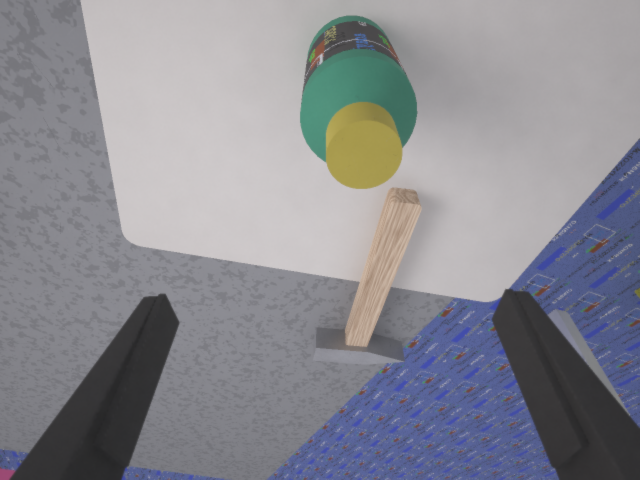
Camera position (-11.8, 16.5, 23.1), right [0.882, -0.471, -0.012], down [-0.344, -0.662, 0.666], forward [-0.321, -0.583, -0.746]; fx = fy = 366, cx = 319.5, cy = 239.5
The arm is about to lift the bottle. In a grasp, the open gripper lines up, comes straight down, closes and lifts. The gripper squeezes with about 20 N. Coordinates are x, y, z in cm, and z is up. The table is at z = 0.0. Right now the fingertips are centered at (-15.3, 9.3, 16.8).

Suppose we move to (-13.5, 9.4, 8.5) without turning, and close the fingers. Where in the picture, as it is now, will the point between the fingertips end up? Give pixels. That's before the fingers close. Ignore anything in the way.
(368, 134)

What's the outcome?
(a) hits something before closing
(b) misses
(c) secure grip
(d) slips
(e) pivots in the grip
c

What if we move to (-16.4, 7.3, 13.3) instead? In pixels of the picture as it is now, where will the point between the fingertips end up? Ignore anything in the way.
(328, 269)

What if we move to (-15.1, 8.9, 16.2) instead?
(346, 293)
